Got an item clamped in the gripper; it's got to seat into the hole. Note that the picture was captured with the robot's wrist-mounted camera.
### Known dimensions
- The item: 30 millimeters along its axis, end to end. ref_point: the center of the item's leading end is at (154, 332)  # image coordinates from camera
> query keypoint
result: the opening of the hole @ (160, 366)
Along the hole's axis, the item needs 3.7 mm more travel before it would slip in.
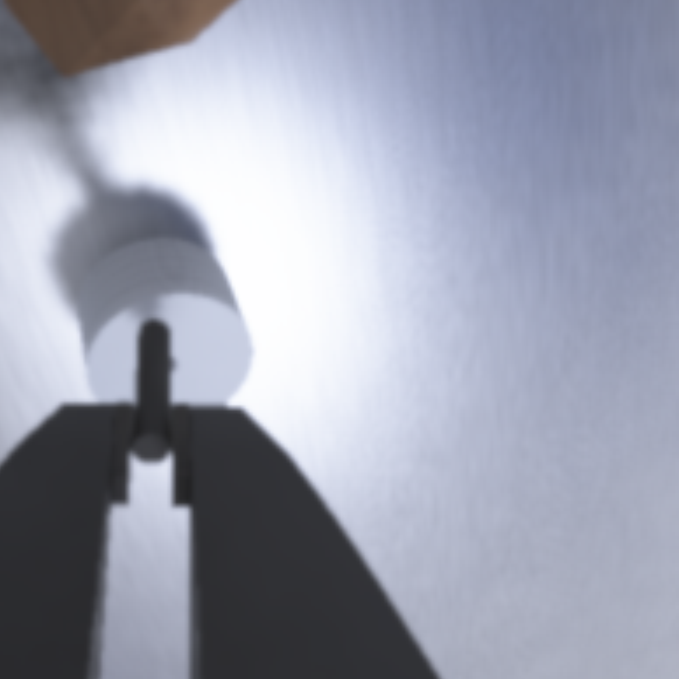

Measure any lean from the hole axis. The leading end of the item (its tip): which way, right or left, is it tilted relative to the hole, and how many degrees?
Right, 9°

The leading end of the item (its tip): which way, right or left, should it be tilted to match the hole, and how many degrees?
Left, 9°

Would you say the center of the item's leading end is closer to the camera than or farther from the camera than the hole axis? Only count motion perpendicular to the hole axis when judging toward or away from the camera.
closer

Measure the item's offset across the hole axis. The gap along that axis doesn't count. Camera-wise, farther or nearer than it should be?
Nearer

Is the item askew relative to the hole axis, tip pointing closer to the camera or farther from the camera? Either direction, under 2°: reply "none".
farther

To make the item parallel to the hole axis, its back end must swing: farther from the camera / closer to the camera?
farther
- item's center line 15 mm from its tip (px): (153, 387)
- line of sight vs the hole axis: 41°
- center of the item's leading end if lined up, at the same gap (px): (163, 379)
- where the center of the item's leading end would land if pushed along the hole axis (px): (150, 319)
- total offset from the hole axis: 10.6 mm
